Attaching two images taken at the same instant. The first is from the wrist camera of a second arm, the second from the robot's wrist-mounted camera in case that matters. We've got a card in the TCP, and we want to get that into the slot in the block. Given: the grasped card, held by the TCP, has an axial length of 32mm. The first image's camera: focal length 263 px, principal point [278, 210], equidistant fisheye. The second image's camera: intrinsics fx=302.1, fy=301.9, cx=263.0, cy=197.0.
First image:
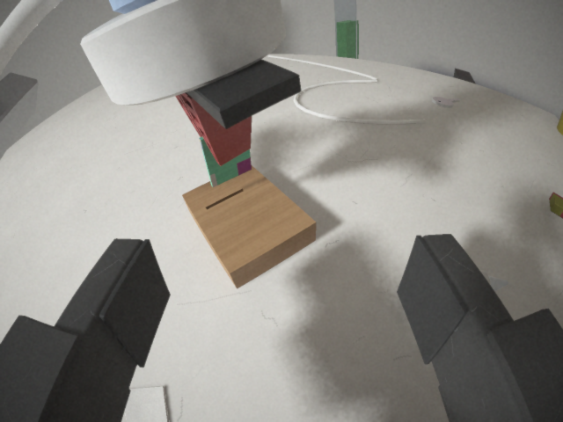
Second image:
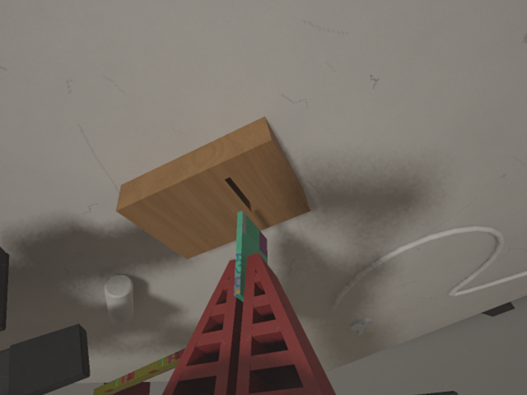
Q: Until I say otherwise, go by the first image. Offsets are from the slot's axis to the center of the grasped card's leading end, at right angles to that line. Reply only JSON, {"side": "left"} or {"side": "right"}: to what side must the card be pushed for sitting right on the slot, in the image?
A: {"side": "left"}
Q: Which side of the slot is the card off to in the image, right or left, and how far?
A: Right, 6.9 mm
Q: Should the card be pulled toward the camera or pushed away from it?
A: pulled
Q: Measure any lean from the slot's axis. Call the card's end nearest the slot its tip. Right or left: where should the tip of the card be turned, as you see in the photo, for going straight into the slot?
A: right
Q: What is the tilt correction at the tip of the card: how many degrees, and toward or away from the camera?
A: 8.9° toward the camera
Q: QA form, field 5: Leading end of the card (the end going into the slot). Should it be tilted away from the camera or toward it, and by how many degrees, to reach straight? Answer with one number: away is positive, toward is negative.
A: -8.9°
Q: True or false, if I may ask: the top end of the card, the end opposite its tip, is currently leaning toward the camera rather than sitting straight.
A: True
